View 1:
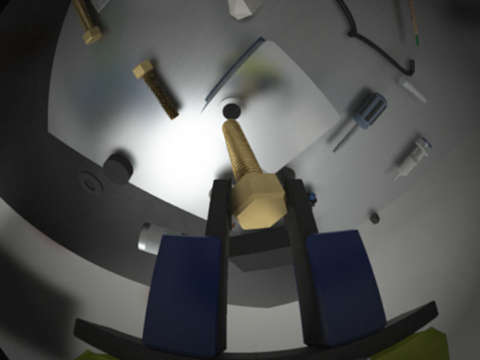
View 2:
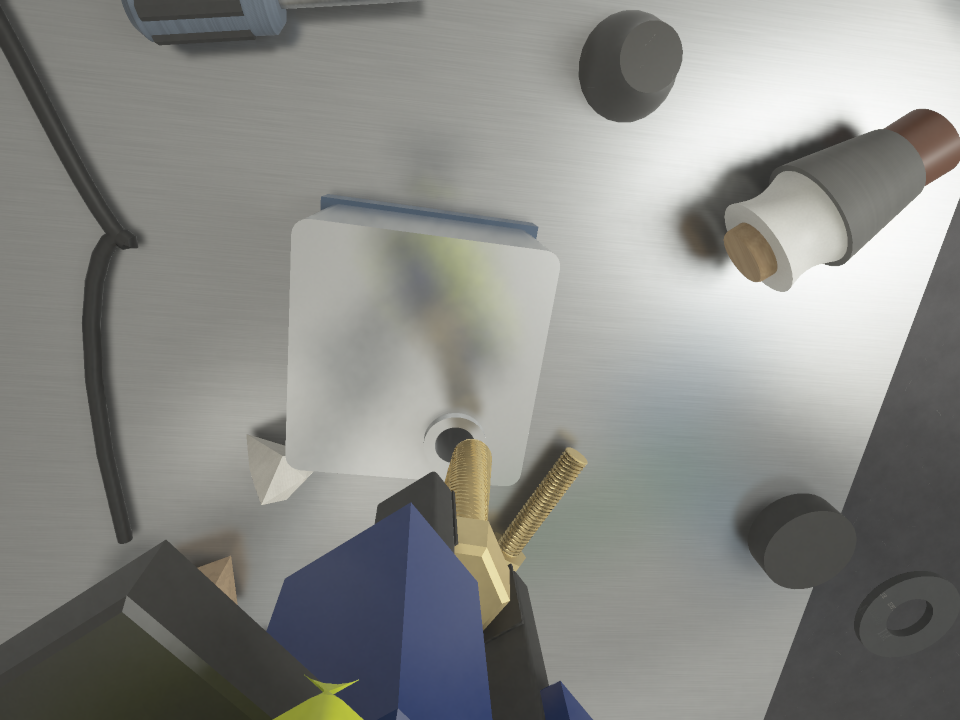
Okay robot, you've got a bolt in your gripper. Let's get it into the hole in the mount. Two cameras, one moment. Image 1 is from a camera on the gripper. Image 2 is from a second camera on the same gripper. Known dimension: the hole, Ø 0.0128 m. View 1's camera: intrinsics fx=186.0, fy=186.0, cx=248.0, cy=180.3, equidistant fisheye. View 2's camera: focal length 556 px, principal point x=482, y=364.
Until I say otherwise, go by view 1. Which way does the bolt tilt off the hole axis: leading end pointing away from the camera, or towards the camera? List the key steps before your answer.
Leading end at x=230, y=127
50 mm back along its center line: x=250, y=178
If it were straight, that would be at x=224, y=181
The difference has a component of 4.0 px towards the camera
At about 1.8 px/mm, that's 4.0 / 1.8 = 2.2 mm
Its tail end leans asin(2.2 / 50) = 3° that way, so its leading end points away from the camera
So: Away
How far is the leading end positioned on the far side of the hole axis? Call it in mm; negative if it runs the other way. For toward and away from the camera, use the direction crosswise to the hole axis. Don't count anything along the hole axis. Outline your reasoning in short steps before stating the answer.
View 1: leading end at x=230, y=127, hole at x=231, y=111
View 2: leading end at x=472, y=457, hole at x=455, y=445
Let g be the gap along the axis, d the offset away from view 1's camera, and s the offset to the right in view 1
s ≈ 0.8 mm
In view 1 it looks 9.7 mm out along the axis: 0.37 g + 0.93 d - 0.01 s = 9.7
In view 2 it looks 3.8 mm out along the axis: 0.48 g - 0.31 d - 0.82 s = 3.8
Solving: g = 12.7 mm, d = 5.4 mm
So: +5.4
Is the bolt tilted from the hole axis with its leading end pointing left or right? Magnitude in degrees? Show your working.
Leading end at x=230, y=127
50 mm back along its center line: x=250, y=178
If it were straight, that would be at x=224, y=181
The difference has a component of 25.1 px right
At about 2.42 px/mm, that's 25.1 / 2.42 = 10.4 mm
Its tail end leans asin(10.4 / 50) = 12° that way, so its leading end points left
So: Left, 12°
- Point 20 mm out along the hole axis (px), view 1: x=229, y=124
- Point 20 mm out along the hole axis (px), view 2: x=457, y=479
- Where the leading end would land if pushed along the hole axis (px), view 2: x=469, y=436
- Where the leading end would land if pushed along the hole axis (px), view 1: x=231, y=119
